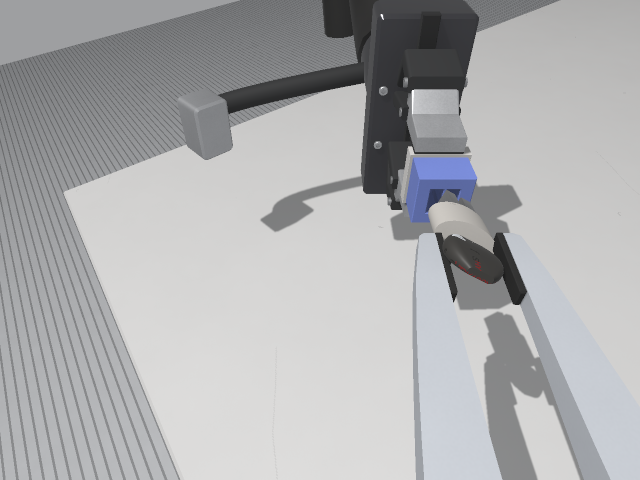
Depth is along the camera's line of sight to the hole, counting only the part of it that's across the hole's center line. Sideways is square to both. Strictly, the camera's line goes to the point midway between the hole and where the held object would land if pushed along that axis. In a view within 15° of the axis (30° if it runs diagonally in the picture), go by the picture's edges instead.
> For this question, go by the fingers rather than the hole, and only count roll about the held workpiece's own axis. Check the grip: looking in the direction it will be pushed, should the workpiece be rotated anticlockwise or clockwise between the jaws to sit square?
It should be rotated anticlockwise between the jaws.
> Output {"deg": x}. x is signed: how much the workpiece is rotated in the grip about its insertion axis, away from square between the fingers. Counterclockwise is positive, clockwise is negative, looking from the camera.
{"deg": -26}
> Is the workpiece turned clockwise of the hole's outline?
Yes.
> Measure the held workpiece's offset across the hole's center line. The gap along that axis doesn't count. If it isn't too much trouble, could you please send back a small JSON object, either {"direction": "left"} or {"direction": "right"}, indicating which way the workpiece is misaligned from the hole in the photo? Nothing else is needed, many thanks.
{"direction": "right"}
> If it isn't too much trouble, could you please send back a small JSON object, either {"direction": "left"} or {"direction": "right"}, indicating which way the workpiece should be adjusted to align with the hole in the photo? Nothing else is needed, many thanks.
{"direction": "left"}
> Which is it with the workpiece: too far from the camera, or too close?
Too close to the camera, 5 mm.
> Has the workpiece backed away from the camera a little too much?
No
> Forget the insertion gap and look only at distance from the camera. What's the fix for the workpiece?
Move it away from the camera.
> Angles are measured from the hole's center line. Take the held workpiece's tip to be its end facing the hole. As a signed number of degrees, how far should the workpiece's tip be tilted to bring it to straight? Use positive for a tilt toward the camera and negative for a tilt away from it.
+17°
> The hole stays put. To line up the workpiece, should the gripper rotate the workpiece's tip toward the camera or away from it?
Rotate the tip 17° toward the camera.
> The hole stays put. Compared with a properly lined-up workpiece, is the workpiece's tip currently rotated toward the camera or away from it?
The tip is rotated 17° away from the camera.
